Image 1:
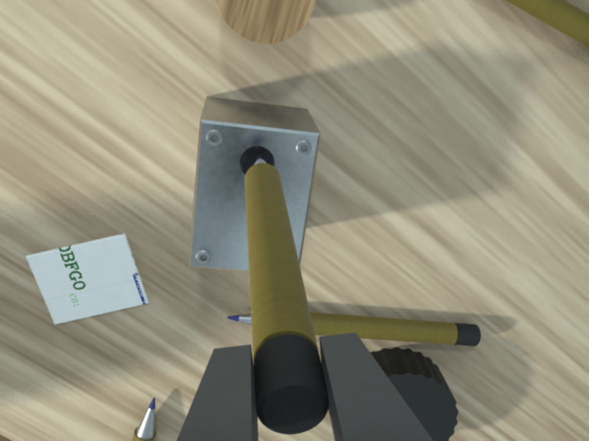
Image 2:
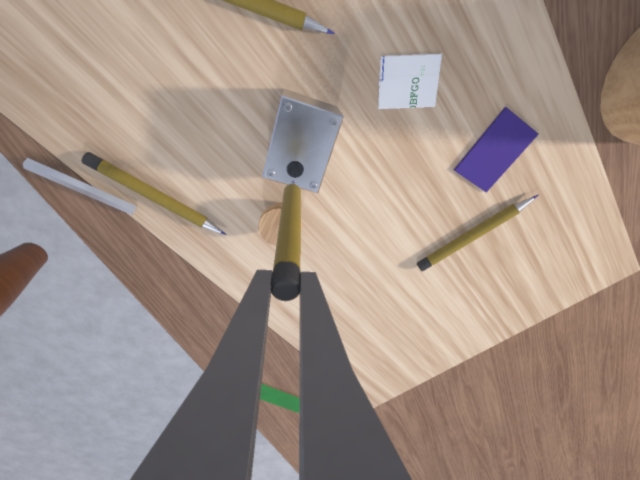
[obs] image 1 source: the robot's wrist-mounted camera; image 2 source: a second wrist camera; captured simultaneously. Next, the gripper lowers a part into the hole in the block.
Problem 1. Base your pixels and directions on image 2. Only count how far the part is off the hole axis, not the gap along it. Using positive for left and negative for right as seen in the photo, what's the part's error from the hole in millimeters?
+1.0 mm

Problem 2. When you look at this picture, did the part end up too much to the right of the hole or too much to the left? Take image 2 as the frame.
left

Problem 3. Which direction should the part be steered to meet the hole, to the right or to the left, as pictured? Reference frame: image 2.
It should be steered to the right.

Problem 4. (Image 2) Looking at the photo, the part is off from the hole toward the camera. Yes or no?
No

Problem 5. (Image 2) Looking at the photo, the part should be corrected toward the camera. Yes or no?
Yes

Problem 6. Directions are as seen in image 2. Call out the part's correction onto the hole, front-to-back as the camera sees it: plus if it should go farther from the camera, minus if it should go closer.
-4.8 mm
